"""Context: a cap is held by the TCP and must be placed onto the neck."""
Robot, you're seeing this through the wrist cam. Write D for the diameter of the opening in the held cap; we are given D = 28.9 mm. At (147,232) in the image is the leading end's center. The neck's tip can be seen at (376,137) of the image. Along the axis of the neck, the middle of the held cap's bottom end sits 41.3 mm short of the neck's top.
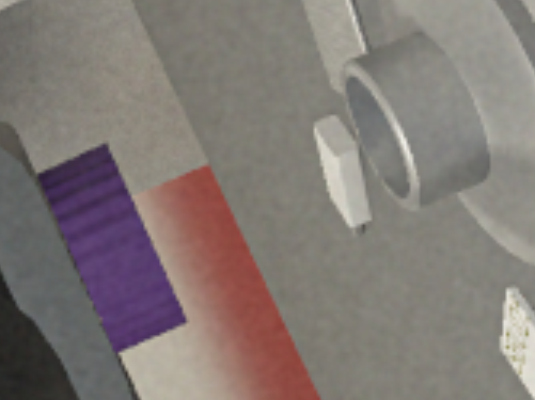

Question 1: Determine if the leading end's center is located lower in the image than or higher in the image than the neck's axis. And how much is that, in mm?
1 mm higher

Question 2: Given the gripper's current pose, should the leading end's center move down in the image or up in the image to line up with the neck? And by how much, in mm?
1 mm down

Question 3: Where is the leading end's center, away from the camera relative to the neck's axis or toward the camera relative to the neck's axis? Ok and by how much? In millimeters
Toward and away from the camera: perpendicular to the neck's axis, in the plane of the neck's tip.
1 mm toward

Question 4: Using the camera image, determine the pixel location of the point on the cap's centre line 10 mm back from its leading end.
(93,255)

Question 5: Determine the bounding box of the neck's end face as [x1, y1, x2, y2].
[341, 65, 415, 208]

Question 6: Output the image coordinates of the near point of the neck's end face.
(395,129)

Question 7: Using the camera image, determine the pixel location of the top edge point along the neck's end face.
(344,66)

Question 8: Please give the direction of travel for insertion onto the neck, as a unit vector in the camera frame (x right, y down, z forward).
[0.91, -0.40, -0.11]

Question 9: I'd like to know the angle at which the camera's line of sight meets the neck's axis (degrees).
77

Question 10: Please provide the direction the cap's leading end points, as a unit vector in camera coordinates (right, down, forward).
[0.91, -0.41, -0.10]

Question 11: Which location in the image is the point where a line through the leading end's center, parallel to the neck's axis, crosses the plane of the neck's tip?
(376,133)
